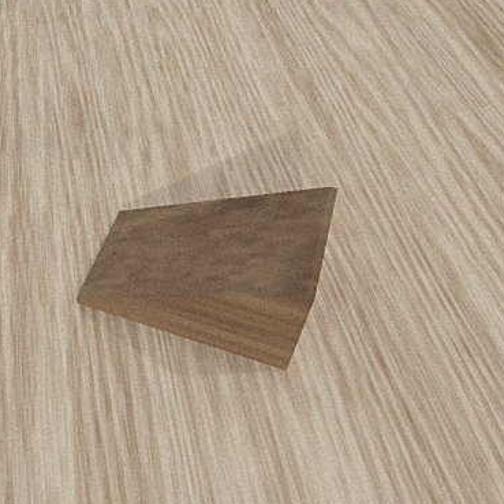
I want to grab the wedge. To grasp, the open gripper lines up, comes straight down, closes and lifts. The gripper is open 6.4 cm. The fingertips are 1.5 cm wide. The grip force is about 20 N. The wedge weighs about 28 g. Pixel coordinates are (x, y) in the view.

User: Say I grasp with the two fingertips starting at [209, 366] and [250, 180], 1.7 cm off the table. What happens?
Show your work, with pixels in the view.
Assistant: Way in: clear.
The fingers overlap it by 1.5 cm from their tips.
Width at the pads: 3.5 cm
Once gripped, the pads press on it head-on.
Weight: about 28 g
Center of mass: [227, 270], 0.2 cm horizontally from the middle of where it's gripped
The pads can hold that.
Answer: It's held firmly, and lifts cleanly.
